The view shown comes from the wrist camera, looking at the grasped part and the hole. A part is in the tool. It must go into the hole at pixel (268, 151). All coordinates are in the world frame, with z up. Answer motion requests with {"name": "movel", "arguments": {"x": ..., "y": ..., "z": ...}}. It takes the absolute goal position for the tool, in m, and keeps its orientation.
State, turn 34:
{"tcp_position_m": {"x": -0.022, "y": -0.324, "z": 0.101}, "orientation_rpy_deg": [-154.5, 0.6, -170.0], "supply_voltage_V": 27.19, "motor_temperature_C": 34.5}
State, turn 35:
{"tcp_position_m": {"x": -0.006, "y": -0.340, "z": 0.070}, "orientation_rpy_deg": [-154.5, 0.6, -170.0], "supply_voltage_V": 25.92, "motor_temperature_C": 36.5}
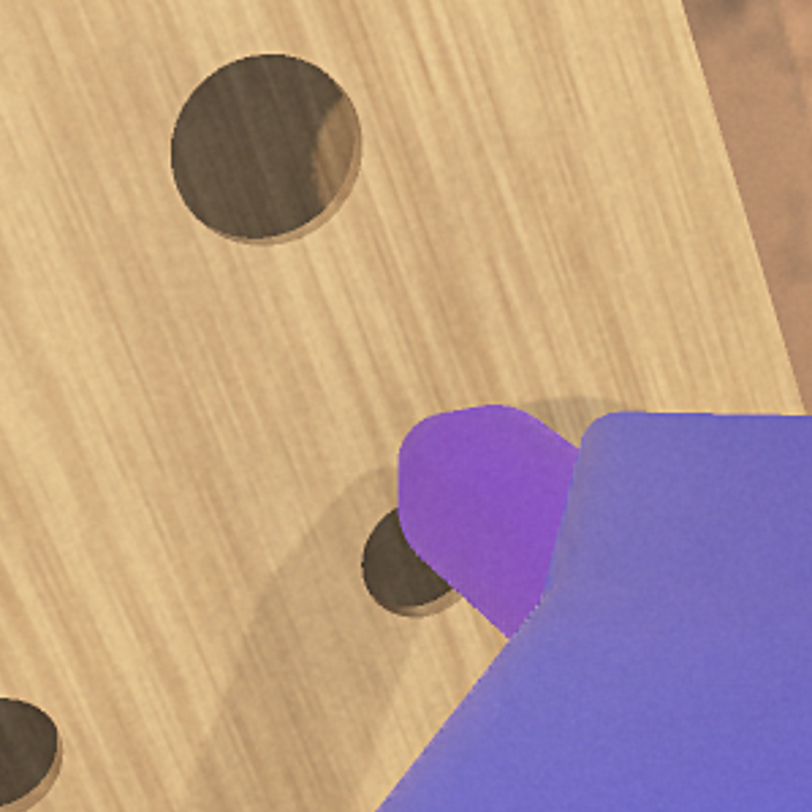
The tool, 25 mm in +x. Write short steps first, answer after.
Now at {"x": -0.006, "y": -0.340, "z": 0.070}
Move by {"x": 0.025, "y": 0.000, "z": 0.000}
x: -0.006 + 0.025 = 0.019
y: -0.340 + 0.000 = -0.340
z: 0.070 + 0.000 = 0.070
Final answer: {"name": "movel", "arguments": {"x": 0.019, "y": -0.340, "z": 0.070}}

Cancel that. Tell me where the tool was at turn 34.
{"x": -0.022, "y": -0.324, "z": 0.101}

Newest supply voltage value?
25.92 V
